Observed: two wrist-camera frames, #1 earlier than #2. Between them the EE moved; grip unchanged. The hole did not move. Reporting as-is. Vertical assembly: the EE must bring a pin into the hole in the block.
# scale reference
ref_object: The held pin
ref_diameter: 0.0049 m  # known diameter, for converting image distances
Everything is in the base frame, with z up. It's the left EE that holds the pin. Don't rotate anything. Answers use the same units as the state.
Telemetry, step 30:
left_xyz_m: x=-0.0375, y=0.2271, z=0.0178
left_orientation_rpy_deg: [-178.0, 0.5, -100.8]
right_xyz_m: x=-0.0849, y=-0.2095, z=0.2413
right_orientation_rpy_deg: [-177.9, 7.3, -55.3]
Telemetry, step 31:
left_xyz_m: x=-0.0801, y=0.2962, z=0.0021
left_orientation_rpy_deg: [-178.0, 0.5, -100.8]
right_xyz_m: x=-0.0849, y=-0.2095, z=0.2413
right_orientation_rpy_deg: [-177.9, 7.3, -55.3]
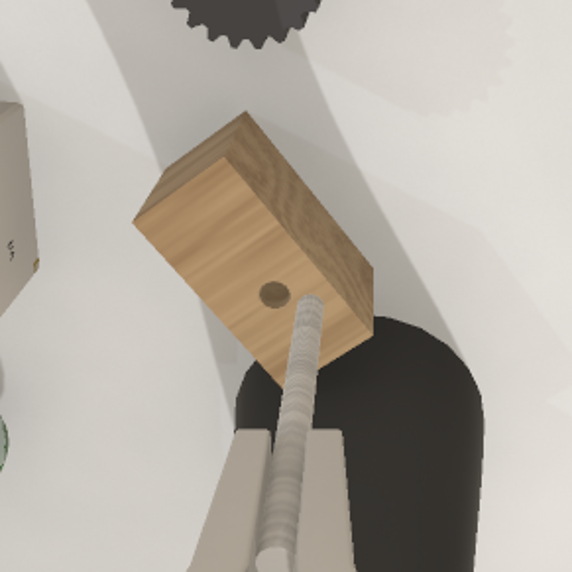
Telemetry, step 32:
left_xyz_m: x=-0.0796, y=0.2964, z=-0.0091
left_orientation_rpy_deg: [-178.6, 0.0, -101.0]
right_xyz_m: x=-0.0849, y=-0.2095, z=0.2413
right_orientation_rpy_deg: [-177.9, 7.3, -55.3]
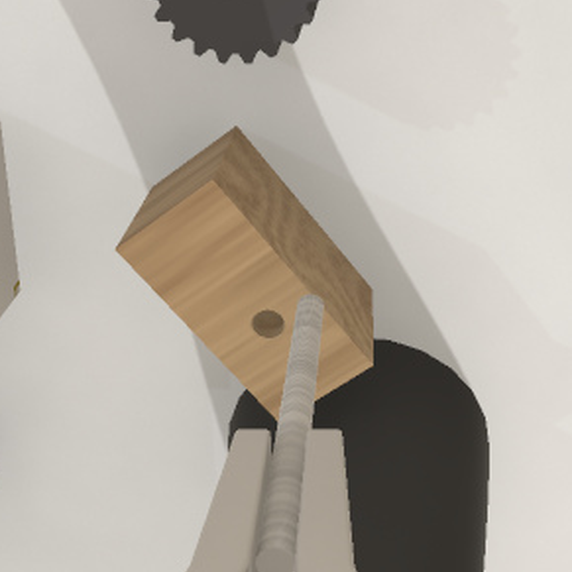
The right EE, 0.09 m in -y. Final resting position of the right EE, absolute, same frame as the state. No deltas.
x=-0.0849, y=-0.2995, z=0.2413

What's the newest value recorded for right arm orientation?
[-177.9, 7.3, -55.3]

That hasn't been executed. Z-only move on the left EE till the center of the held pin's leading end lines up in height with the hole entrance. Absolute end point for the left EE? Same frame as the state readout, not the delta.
x=-0.0796, y=0.2964, z=-0.0093
